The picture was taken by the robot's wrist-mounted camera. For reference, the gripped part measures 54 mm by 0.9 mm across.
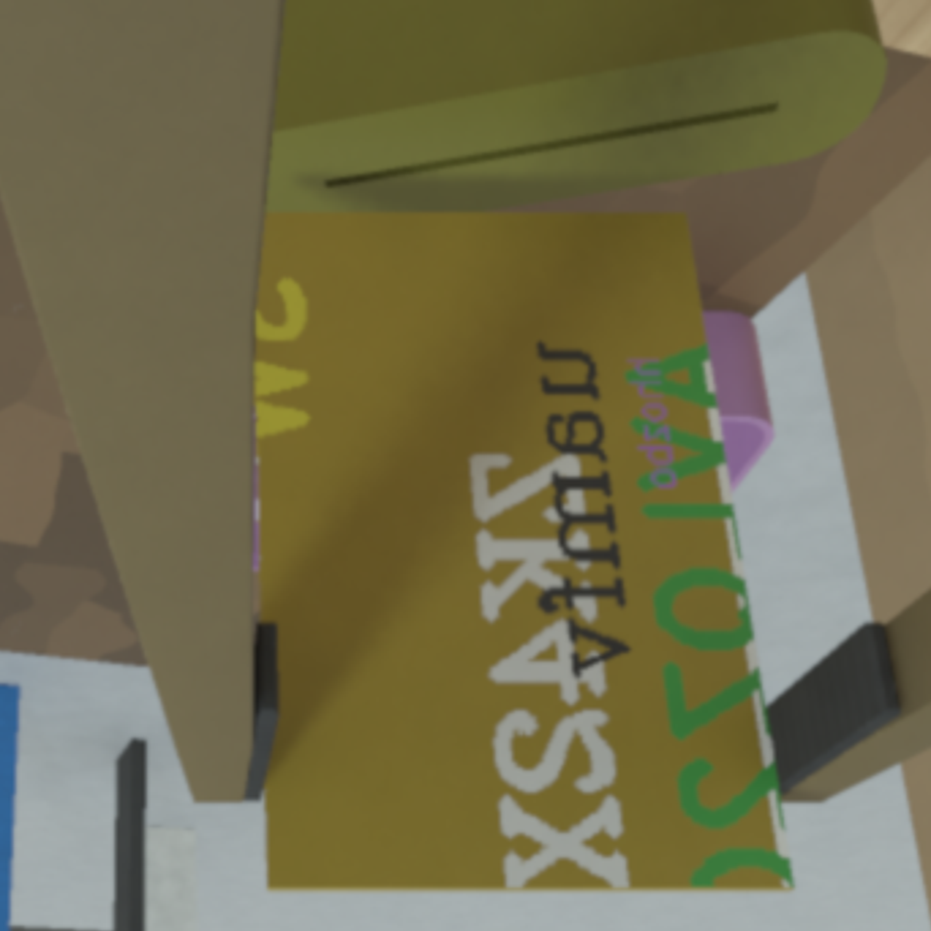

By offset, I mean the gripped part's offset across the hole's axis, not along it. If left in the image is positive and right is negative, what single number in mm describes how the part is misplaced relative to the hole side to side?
+10 mm

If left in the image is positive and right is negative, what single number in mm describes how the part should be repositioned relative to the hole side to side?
-10 mm

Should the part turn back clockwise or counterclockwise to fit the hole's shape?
counterclockwise

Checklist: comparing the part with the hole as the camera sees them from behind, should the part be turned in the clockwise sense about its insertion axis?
No
